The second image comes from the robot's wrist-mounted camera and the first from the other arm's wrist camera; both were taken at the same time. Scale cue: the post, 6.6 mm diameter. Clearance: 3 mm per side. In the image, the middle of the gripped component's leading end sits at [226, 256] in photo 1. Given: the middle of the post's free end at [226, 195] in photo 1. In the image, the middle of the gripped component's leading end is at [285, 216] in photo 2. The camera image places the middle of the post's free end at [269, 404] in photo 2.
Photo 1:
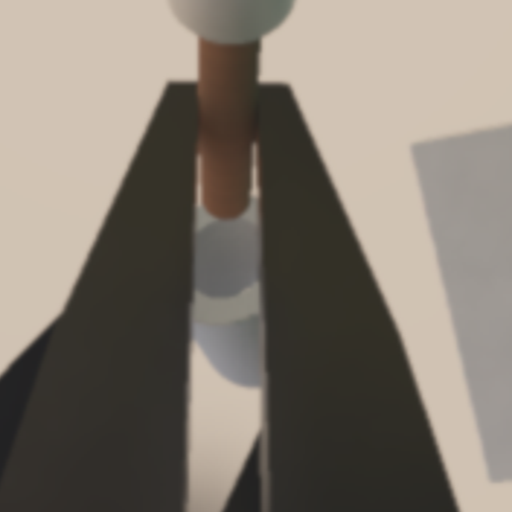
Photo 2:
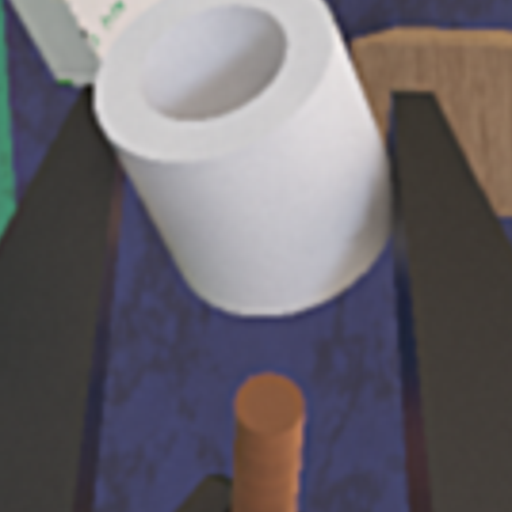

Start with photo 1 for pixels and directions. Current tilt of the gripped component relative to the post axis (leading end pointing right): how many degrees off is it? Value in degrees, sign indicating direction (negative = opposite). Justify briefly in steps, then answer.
Leading end at [226, 256]
10 mm back along its center line: [245, 290]
If it were straight, that would be at [225, 281]
The difference has a component of 20.1 px right
At about 6.7 px/mm, that's 20.1 / 6.7 = 3.0 mm
Its back end leans asin(3.0 / 10) = 17° that way, so its leading end points left
Answer: -17

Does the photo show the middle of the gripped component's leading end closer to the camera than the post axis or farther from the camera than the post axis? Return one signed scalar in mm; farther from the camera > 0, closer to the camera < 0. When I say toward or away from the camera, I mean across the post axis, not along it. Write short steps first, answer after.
Photo 1: leading end at [226, 256], post at [226, 195]
Photo 2: leading end at [285, 216], post at [269, 404]
Let g be the gap along the axis, d the offset away from photo 1's camera, and s the offset to the right in photo 1
s ≈ 0.2 mm
In photo 1 it looks 8.4 mm out along the axis: 0.39 g - 0.92 d = 8.4
In photo 2 it looks 15.3 mm out along the axis: 0.55 g + 0.77 d + 0.32 s = 15.3
Solving: g = 25.4 mm, d = 1.6 mm
Answer: 1.6

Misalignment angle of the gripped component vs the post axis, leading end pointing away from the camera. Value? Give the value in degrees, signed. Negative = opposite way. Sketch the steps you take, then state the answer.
Leading end at [226, 256]
10 mm back along its center line: [245, 290]
If it were straight, that would be at [225, 281]
The difference has a component of 9.6 px closer to the camera
At about 6.75 px/mm, that's 9.6 / 6.75 = 1.4 mm
Its back end leans asin(1.4 / 10) = 8° that way, so its leading end points farther from the camera
Answer: 8

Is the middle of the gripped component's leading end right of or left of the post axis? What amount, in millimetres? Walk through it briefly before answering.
Leading end at [226, 256], post at [226, 195]
Gap along the axis ≈ 25.5 mm
Pushed straight on, it lands at [228, 182]
Its miss has a component of 1.8 px right
Scale that way ≈ 7.87 px/mm
Offset = 1.8 / 7.87 = 0.2 mm
Answer: 0.2 mm right
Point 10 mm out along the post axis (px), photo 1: [225, 226]
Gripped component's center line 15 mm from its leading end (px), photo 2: [232, 102]
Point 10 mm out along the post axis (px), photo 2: [273, 340]
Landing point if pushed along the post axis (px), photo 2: [275, 389]
